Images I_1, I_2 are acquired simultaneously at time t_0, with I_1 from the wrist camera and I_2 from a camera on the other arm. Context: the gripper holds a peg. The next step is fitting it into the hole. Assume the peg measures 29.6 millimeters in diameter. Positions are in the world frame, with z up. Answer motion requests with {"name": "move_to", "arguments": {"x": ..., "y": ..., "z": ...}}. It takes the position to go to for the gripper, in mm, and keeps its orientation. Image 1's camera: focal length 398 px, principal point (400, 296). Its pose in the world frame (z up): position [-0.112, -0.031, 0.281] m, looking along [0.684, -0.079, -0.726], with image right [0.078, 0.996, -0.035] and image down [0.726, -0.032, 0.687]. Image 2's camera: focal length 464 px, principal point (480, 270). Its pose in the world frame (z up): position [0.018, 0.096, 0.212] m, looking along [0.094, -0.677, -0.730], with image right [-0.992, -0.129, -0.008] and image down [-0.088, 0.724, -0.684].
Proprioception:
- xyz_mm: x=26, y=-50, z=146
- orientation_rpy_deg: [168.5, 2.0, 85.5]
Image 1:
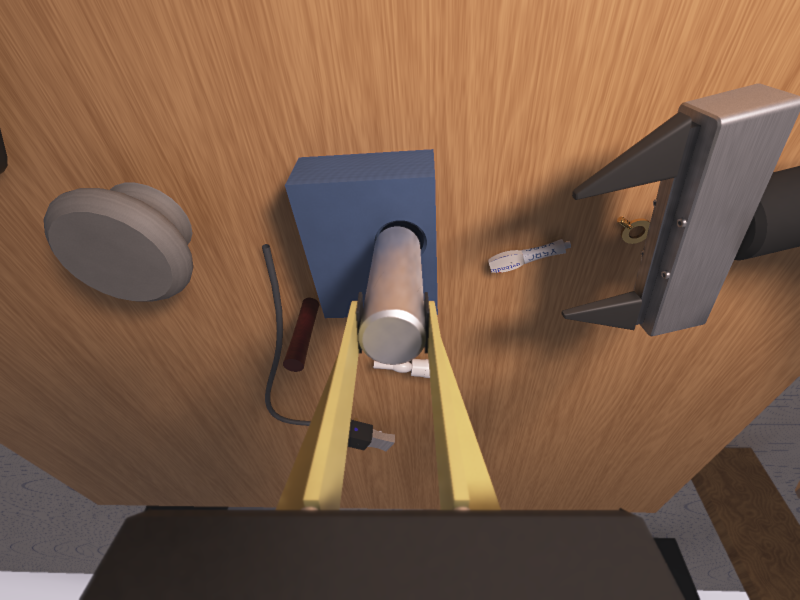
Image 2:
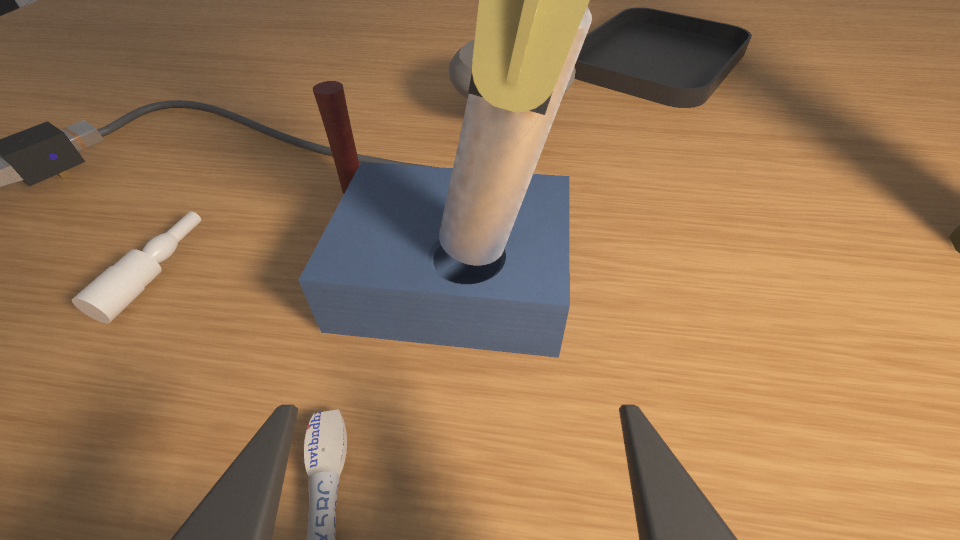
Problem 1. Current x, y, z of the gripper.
x=26, y=-50, z=146

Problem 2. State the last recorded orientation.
[168.5, 2.0, 85.5]
